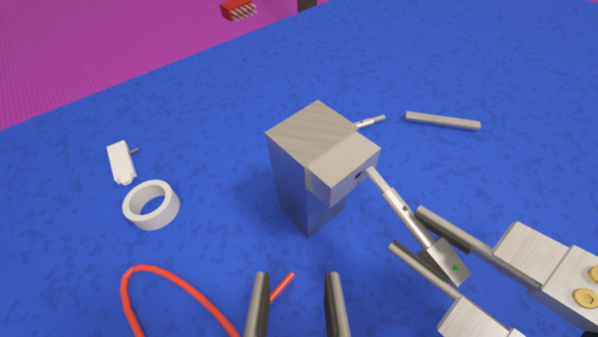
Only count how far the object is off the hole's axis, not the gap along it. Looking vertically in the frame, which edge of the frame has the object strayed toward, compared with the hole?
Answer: The top edge

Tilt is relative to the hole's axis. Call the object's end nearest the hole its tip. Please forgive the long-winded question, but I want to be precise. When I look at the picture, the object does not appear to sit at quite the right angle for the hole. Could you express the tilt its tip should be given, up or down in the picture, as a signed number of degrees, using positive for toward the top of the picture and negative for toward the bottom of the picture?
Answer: -14°

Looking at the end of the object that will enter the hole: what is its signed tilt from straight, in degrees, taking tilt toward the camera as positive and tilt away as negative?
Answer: 9°

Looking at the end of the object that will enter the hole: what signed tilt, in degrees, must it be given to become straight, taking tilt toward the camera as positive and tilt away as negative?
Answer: -9°

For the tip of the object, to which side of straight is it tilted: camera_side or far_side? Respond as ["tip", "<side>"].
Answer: ["tip", "camera_side"]
